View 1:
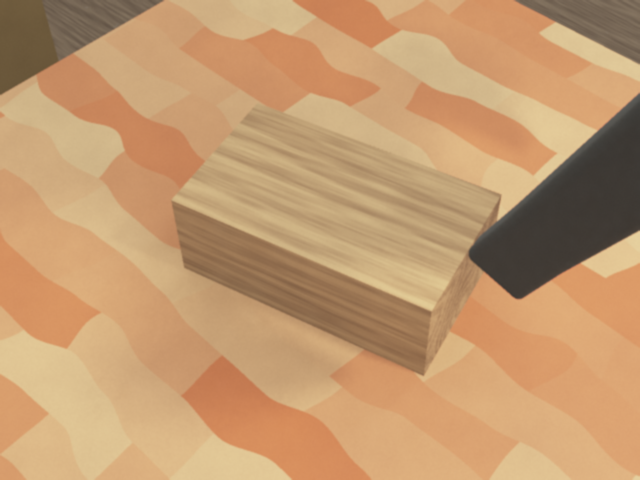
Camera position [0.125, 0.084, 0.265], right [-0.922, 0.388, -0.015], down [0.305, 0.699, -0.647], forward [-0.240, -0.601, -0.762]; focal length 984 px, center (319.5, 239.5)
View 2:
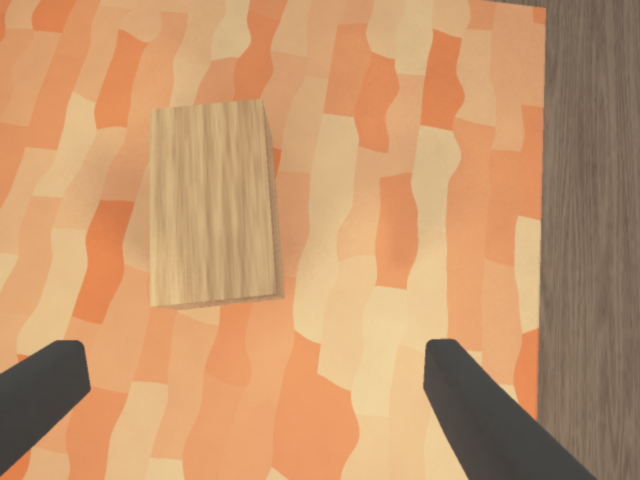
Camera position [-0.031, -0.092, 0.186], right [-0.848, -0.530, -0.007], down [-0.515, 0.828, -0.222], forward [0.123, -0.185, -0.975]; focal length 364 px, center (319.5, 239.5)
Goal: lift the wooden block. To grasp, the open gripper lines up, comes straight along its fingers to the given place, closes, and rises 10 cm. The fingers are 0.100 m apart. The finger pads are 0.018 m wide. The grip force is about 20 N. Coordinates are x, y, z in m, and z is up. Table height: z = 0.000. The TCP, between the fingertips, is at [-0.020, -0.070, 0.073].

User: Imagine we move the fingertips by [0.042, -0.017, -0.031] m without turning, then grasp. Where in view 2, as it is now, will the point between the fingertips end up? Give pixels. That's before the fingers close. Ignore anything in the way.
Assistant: [207, 262]

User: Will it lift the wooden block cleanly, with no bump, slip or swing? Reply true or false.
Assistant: false
